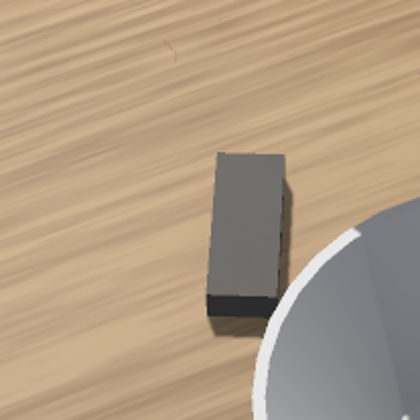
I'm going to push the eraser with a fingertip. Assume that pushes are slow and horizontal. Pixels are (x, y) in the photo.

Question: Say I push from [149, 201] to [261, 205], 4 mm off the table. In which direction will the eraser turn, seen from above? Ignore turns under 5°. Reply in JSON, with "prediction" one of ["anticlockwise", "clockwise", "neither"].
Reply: {"prediction": "clockwise"}
